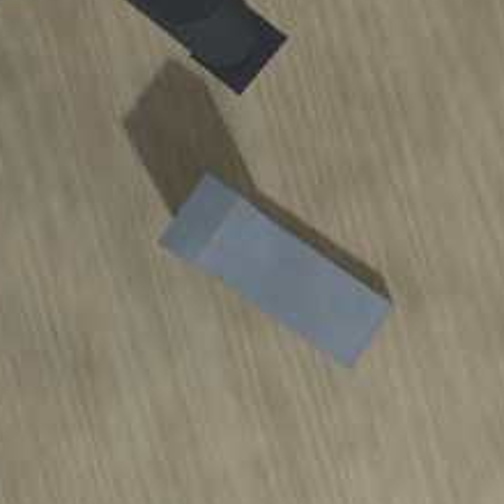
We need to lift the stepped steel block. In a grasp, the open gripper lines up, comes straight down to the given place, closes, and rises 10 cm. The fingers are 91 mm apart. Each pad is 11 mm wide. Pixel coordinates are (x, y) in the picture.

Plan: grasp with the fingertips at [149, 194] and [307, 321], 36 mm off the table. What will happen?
It's held firmly, and lifts cleanly.
